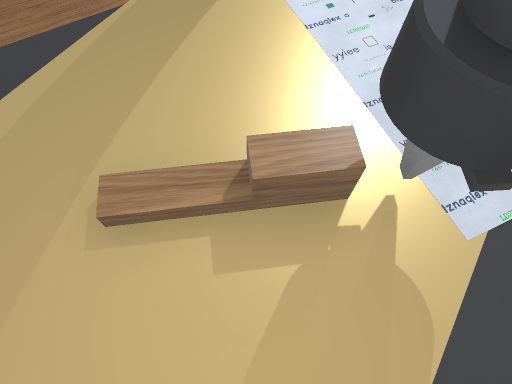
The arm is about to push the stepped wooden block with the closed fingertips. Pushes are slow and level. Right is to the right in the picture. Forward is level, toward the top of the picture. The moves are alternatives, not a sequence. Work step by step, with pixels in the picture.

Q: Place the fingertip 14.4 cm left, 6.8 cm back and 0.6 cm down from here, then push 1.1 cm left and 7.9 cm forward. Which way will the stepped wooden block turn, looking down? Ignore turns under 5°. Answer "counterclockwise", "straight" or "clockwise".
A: Center of mass: [256, 177]
Path: [170, 280] to [167, 161]
Looking along the push, its line passes 5.6 cm left of the center of mass.
Pushing on the left turns it clockwise.
Answer: clockwise

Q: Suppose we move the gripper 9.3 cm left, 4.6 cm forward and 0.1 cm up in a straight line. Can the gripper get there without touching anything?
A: Path of the gripper's tip: [405, 173] to [259, 114]
Height above the table: 1.3 cm to 1.4 cm
After 3.4 cm, a finger hits the stepped wooden block at [358, 142].
Answer: No.

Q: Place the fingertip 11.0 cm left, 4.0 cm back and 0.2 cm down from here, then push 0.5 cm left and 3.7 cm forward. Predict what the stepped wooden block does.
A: Center of mass: [256, 177]
Path: [232, 232] to [226, 177]
Looking along the push, its line passes 1.9 cm left of the center of mass.
Pushing on the left turns it clockwise.
Answer: It slides, and turns clockwise by about 20° (seen from above).

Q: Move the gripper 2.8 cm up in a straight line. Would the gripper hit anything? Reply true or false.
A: Path of the gripper's tip: [405, 173] to [424, 148]
Height above the table: 1.3 cm to 4.1 cm
Nothing is in the way.
Answer: false

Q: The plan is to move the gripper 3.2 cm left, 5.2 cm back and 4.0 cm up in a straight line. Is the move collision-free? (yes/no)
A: Path of the gripper's tip: [405, 173] to [392, 225]
Height above the table: 1.3 cm to 5.3 cm
Nothing is in the way.
Answer: yes

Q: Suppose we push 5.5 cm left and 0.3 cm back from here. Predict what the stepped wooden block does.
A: Center of mass: [256, 177]
Path: [405, 173] to [320, 177]
The line of the push goes through the center of mass.
That leaves almost no lever to turn it.
Answer: It slides along with almost no turn.

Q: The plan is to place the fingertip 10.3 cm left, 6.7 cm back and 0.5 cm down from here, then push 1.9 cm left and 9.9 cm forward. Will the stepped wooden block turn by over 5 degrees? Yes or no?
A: Center of mass: [256, 177]
Path: [242, 278] to [218, 134]
Looking along the push, its line passes 1.9 cm left of the center of mass.
Pushing on the left turns it clockwise.
Answer: Yes

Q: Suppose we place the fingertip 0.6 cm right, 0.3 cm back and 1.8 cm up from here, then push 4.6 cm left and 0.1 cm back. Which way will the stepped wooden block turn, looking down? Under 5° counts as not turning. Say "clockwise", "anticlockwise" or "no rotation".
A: Center of mass: [256, 177]
Path: [427, 162] to [351, 163]
The line of the push goes through the center of mass.
That leaves almost no lever to turn it.
Answer: no rotation
